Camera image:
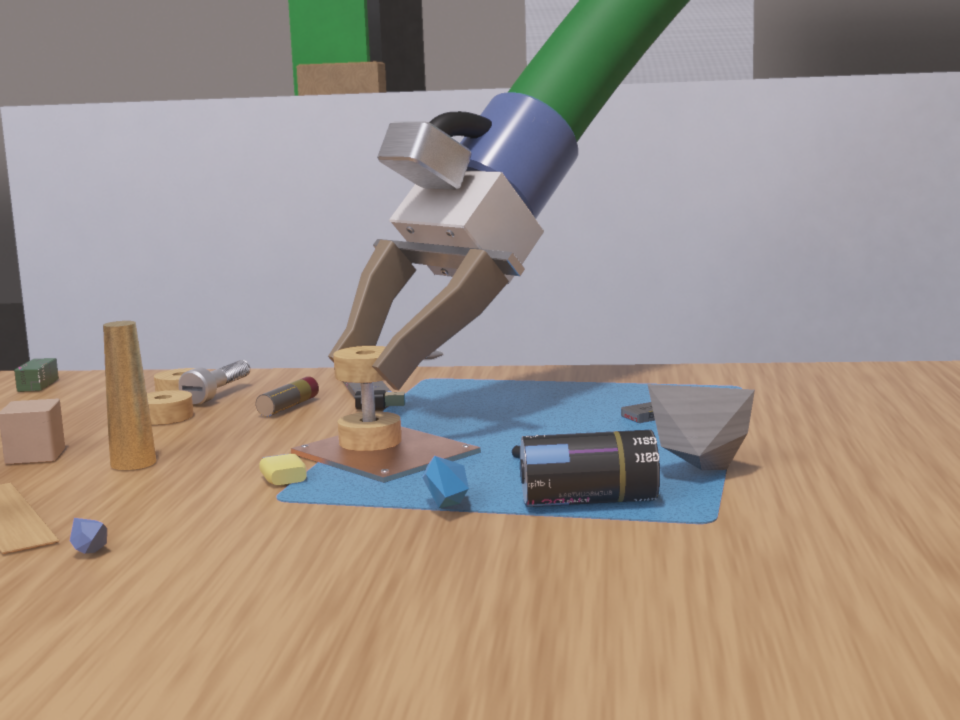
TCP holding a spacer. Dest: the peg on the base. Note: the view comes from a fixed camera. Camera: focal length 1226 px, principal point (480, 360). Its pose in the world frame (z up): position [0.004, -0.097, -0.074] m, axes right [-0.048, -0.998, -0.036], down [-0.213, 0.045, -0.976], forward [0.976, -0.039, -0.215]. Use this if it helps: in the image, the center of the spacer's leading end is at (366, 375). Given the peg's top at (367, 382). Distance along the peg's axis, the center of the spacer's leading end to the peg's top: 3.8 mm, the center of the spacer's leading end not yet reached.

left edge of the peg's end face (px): (360, 382)
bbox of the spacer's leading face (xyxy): [334, 368, 398, 382]
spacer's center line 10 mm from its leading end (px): (365, 357)
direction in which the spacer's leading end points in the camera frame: [0.04, 0.98, 0.21]
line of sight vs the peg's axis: 77°
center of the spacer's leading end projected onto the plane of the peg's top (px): (367, 382)
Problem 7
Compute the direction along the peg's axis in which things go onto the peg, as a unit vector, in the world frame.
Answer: [0.00, 0.00, -1.00]
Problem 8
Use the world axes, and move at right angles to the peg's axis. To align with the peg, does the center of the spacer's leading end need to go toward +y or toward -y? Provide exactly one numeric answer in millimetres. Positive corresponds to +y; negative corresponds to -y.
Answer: 0
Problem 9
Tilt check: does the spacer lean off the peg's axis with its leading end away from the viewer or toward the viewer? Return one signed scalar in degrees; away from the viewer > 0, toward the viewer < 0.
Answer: 0
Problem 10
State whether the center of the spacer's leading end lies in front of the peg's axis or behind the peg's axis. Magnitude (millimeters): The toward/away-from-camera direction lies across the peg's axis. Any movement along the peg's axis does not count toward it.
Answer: Unclear from this view: somewhere between 5 mm in front and 6 mm behind. A closer look or another angle would help.
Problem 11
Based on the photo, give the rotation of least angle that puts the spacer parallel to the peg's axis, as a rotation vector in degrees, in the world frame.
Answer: [0, 0, 0]
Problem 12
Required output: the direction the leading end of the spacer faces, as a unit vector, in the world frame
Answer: [0.00, 0.00, -1.00]
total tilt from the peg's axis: 0°
